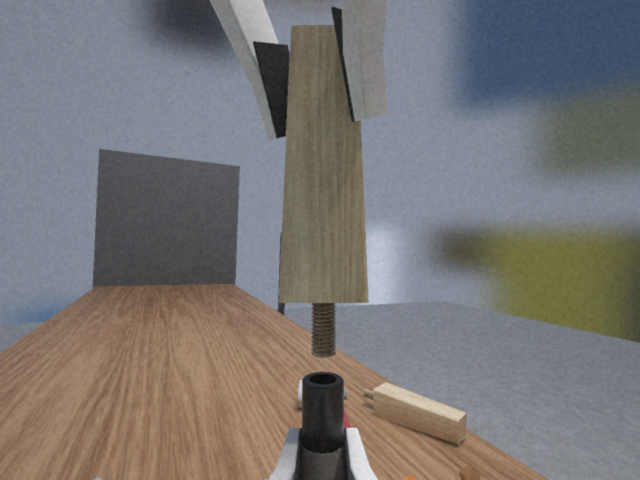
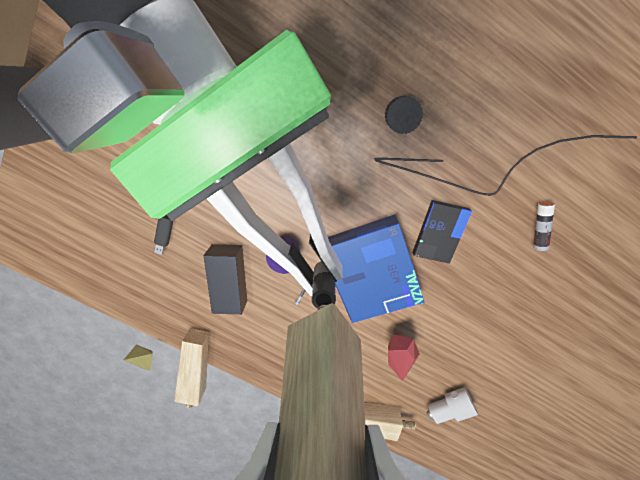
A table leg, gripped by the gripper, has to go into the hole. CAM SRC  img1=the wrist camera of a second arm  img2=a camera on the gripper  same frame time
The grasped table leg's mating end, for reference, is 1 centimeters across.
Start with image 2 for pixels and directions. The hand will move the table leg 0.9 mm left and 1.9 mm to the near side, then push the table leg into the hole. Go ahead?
Yes. It's already straight, so go ahead.
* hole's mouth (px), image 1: (322, 378)
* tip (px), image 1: (323, 354)
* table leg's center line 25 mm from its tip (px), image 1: (323, 290)
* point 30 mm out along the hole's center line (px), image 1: (322, 301)
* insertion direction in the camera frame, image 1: [0.00, 1.00, -0.02]
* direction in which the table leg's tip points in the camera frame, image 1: [0.00, 1.00, -0.02]
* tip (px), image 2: (324, 310)
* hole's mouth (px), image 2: (323, 300)
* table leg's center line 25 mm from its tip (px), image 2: (324, 336)
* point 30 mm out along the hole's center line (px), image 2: (322, 329)
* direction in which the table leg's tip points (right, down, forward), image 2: [0.02, -0.40, 0.92]
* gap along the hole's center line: 8.9 mm
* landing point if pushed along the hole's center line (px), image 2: (325, 302)
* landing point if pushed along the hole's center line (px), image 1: (323, 376)
